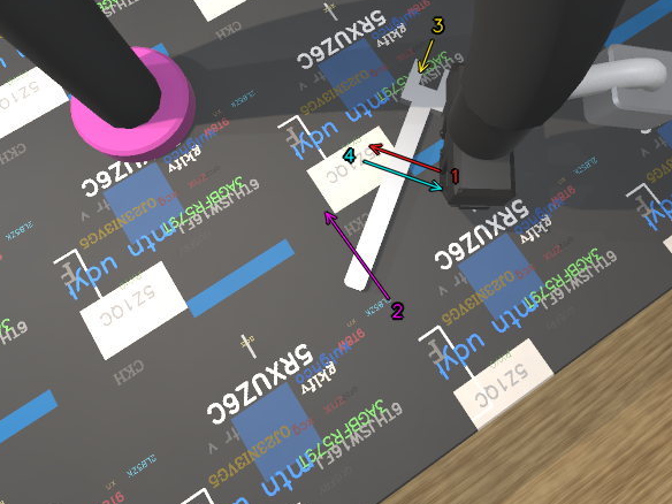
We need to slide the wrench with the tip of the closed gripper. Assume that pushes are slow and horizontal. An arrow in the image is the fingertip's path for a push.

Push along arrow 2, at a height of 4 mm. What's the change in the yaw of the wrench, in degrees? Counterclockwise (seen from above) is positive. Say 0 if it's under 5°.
-31

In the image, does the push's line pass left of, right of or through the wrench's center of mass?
Left of it

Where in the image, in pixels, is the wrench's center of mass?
(399, 162)

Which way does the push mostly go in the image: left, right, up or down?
up

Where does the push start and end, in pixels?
From (388, 298) to (326, 213)
